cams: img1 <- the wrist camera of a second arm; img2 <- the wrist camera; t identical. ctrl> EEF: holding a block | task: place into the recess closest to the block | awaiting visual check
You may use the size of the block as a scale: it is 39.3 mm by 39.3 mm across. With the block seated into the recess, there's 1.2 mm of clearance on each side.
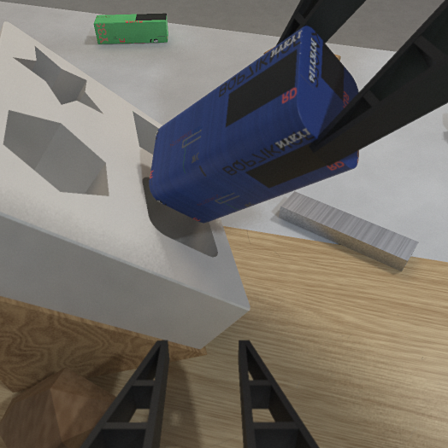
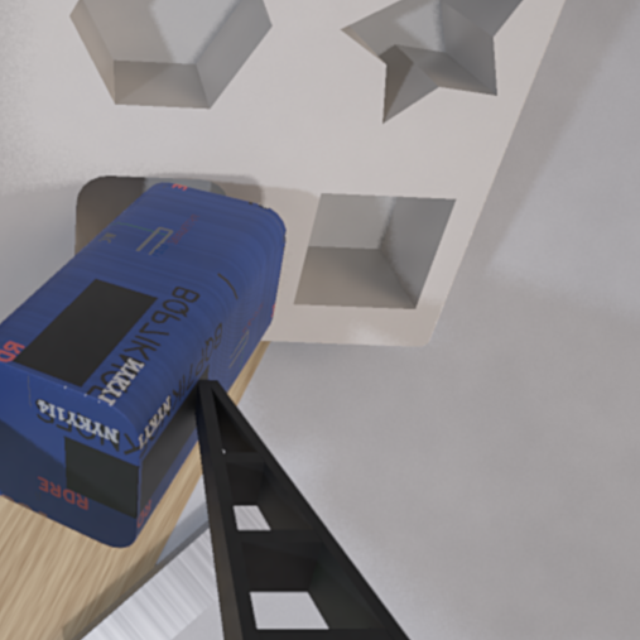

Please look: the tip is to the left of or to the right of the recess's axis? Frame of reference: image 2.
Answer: Right
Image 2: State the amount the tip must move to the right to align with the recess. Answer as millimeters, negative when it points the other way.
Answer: -16
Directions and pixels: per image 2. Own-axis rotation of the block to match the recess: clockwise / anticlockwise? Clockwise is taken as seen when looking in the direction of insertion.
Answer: Clockwise
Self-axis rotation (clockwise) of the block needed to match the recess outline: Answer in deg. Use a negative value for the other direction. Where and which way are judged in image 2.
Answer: +3
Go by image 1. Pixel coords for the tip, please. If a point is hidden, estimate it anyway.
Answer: (185, 176)
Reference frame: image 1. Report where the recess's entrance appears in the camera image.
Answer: (181, 216)
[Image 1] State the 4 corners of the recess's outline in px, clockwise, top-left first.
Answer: (140, 171), (204, 207), (221, 261), (150, 229)
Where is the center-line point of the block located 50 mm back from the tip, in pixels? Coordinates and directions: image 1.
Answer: (264, 135)
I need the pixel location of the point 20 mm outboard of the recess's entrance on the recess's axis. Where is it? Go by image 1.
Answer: (207, 187)
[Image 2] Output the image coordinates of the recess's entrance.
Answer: (148, 244)
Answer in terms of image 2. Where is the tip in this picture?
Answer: (208, 259)
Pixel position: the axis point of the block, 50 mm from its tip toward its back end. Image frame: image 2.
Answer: (120, 365)
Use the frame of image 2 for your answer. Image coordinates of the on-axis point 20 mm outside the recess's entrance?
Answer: (152, 284)
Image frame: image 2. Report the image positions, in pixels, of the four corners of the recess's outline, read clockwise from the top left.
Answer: (77, 174), (233, 181), (211, 307), (72, 302)
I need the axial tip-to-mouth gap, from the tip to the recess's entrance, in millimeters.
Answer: 13 mm
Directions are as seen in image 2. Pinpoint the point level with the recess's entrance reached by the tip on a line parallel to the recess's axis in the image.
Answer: (203, 235)
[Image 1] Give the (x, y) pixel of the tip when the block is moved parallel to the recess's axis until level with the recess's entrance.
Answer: (170, 194)
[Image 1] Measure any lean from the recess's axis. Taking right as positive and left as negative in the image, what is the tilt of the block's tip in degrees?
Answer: -16°
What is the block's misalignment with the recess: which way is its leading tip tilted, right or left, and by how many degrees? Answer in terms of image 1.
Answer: Left, 16 degrees
